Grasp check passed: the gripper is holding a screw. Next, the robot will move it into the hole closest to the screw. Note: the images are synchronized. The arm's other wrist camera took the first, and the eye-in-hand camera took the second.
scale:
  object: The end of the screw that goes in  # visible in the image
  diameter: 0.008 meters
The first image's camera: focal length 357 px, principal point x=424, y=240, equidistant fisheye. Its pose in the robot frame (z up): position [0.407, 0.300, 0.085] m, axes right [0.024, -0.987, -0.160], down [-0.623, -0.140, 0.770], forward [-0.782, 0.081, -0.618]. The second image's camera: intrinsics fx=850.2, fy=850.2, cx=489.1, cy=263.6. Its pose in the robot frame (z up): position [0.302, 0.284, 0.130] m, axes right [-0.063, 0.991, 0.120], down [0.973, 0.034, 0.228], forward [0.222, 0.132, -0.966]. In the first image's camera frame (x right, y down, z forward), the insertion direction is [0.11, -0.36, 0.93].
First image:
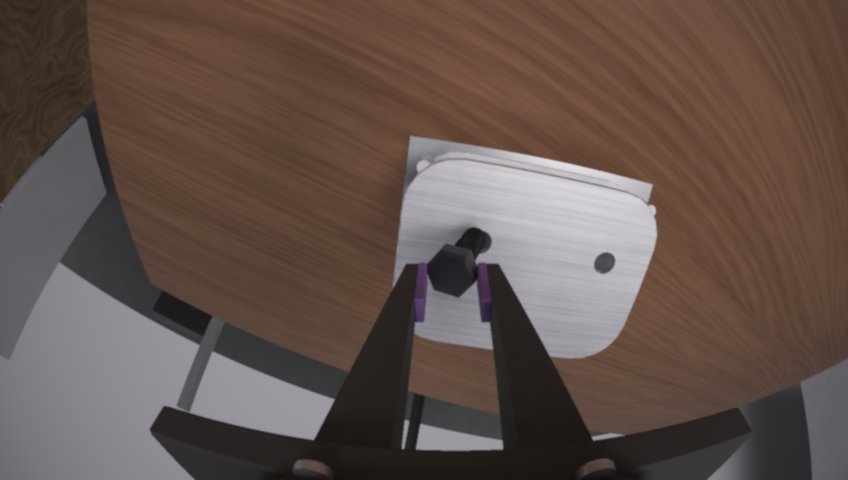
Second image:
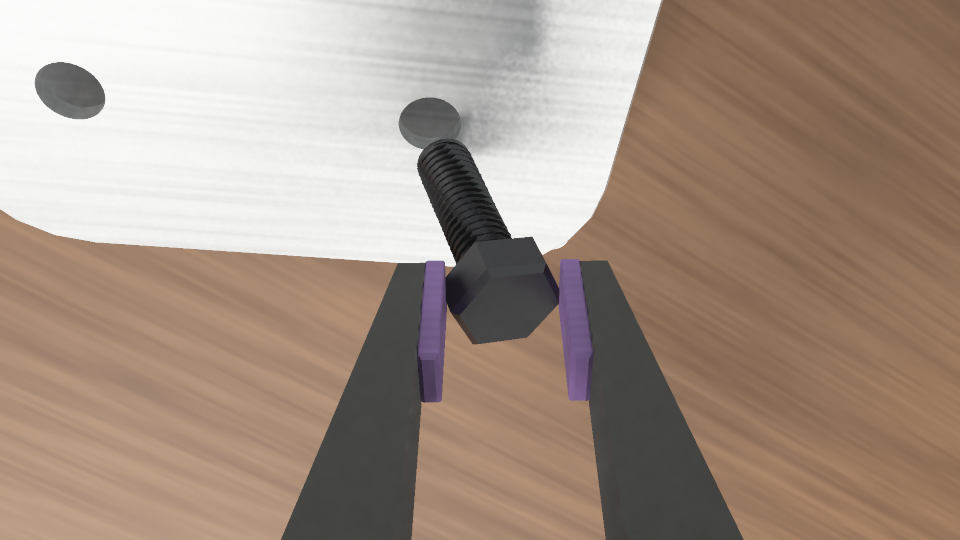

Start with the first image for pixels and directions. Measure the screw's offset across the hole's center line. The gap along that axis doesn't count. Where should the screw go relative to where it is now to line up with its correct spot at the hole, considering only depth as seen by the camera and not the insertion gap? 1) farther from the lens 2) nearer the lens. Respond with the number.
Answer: 1

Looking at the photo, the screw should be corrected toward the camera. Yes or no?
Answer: No

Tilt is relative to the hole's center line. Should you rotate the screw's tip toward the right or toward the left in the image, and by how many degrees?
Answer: Toward the left, 14°

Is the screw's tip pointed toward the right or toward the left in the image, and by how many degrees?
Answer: Toward the right, 14°

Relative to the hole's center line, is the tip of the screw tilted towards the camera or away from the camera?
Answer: away

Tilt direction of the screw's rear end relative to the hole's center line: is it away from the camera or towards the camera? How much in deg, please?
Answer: towards, 3°

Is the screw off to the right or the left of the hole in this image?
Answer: The left

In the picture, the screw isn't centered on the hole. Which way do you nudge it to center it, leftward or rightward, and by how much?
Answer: Rightward, 1.3 mm

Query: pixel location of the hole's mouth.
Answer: x=479, y=242

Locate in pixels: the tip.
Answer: x=475, y=237

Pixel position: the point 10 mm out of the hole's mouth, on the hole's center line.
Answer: x=480, y=253

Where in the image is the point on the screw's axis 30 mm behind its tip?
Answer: x=449, y=274

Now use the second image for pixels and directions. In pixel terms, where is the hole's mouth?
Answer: x=429, y=124

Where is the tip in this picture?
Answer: x=443, y=160

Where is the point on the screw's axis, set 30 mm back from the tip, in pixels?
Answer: x=509, y=307

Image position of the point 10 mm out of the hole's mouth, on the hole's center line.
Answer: x=430, y=166

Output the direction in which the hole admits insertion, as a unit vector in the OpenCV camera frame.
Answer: [-0.06, -0.68, 0.73]

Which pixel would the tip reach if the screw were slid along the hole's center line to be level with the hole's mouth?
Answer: x=442, y=142

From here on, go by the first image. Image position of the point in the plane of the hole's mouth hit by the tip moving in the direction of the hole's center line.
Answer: x=474, y=233

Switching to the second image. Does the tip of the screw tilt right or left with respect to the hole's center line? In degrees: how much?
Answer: left, 14°
